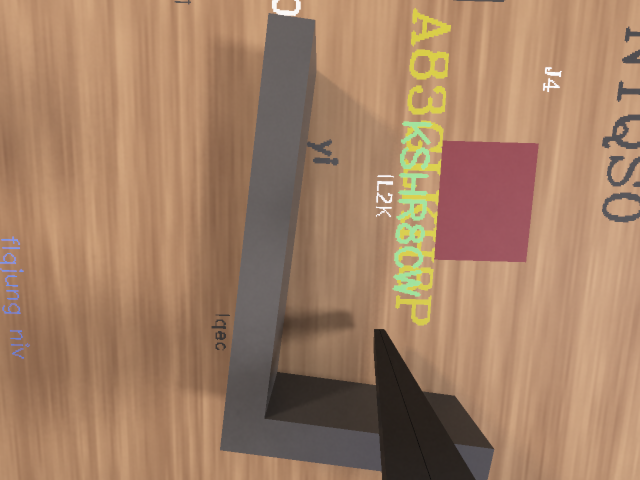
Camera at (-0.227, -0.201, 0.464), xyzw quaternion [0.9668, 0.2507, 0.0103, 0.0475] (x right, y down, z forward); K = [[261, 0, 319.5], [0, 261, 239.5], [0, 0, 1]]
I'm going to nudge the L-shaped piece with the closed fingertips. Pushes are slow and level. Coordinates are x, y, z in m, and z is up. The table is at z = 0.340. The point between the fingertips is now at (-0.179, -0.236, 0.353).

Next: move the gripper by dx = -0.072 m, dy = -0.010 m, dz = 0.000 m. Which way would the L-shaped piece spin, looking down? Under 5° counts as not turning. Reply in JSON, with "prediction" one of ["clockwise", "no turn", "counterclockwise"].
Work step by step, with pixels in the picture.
The push goes from (378, 335) to (223, 277).
In the picture, it goes mostly left.
The center of mass is at (308, 312).
The push's line passes through the center of mass.
Pushing left, through the center of mass, slides it with almost no turn.
Answer: {"prediction": "no turn"}
